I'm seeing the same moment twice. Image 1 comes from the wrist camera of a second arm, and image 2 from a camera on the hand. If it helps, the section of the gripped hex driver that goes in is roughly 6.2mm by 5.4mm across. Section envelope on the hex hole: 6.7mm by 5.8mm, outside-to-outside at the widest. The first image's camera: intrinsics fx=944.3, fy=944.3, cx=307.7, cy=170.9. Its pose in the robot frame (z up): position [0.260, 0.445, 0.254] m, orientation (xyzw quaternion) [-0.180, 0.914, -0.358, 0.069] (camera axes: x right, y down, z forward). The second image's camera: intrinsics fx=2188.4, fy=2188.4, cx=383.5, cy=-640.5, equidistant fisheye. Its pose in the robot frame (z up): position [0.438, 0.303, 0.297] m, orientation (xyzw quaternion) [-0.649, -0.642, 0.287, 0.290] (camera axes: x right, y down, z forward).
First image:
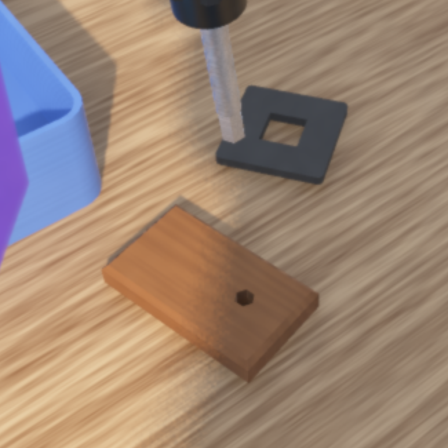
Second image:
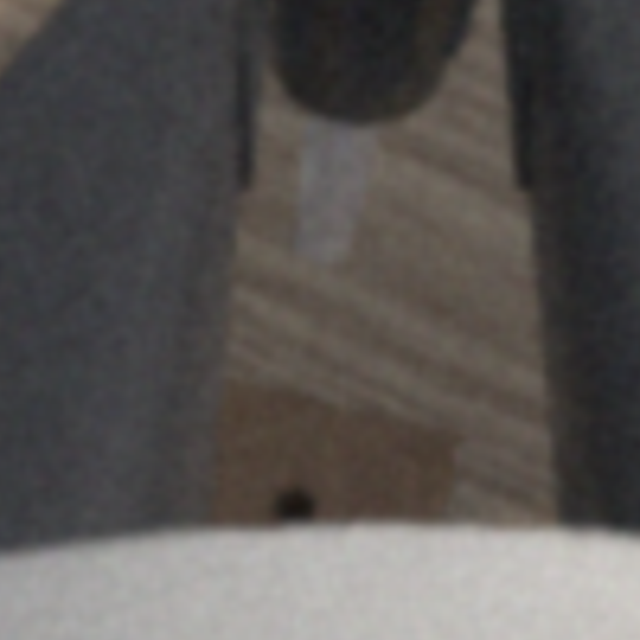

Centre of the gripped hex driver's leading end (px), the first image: (233, 134)
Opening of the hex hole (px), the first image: (244, 297)
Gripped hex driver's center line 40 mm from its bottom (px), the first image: (211, 14)
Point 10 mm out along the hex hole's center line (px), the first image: (243, 278)
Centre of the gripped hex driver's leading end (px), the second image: (321, 241)
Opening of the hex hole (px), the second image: (295, 507)
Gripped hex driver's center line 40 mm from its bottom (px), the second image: (354, 61)
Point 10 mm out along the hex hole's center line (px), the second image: (292, 484)
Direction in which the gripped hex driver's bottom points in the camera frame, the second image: [-0.10, 0.73, 0.68]
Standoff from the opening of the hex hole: 79 mm
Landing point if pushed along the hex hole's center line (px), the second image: (335, 483)
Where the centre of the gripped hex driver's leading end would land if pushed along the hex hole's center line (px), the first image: (247, 314)

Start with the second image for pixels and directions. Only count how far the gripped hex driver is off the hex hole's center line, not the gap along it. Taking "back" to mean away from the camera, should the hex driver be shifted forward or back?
forward

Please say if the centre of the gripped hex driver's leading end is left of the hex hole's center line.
No

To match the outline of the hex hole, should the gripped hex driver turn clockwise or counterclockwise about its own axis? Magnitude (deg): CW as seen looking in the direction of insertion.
Clockwise, 14.5 degrees

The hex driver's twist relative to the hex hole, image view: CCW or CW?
CCW

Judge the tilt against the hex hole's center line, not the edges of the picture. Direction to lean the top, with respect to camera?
Away from the camera.

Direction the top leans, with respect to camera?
Toward the camera.

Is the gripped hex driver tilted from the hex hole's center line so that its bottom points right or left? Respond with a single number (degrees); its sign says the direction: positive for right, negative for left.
-5.4

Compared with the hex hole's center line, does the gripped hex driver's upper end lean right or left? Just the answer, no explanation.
Right
